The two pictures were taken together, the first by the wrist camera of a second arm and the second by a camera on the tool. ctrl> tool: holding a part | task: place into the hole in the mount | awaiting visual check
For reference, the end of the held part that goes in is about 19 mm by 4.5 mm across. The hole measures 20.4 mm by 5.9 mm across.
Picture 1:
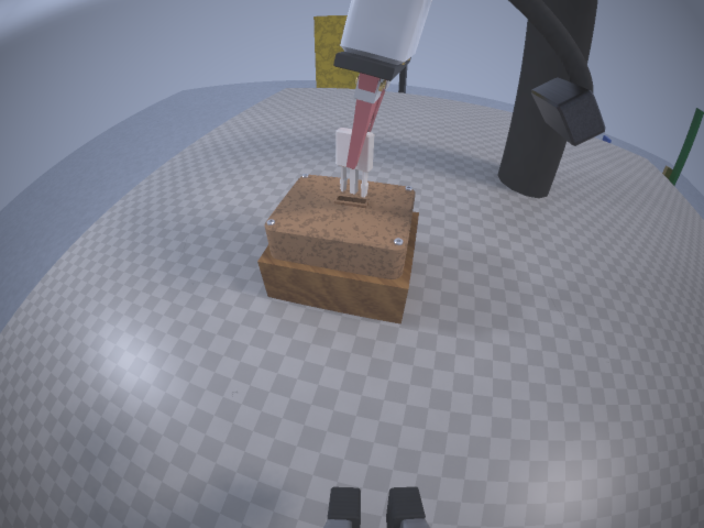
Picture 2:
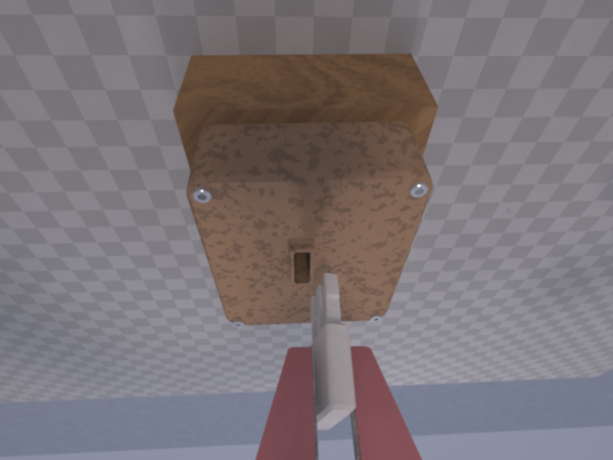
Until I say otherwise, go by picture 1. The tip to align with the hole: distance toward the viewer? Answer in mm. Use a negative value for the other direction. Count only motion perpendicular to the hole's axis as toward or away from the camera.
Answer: -7.5

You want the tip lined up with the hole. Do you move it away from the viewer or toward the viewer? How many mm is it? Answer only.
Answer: 7.5 mm away

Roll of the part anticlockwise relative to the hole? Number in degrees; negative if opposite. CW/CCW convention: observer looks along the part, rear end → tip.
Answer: -15

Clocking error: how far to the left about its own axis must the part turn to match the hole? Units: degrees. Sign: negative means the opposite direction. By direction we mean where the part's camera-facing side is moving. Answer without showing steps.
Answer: -15

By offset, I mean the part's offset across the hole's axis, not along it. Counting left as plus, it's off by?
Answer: -1.5 mm

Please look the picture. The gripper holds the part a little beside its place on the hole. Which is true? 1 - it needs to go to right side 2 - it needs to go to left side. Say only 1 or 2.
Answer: 2

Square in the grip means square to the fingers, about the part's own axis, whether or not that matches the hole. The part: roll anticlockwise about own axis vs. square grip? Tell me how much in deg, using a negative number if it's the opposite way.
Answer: -15
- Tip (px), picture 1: (353, 192)
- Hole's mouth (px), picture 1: (351, 199)
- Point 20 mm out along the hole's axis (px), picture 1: (351, 174)
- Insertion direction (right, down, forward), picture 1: [0.00, 0.71, 0.70]
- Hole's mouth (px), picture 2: (302, 268)
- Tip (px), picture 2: (323, 287)
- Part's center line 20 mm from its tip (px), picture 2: (326, 342)
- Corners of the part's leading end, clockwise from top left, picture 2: (324, 272), (337, 274), (322, 299), (310, 298)
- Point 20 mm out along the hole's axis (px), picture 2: (304, 318)
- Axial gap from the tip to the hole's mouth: 10.1 mm
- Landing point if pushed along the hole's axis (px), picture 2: (321, 263)
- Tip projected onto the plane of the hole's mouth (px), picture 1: (353, 205)

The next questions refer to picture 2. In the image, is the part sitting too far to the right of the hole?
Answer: Yes

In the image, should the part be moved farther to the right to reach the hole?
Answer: No
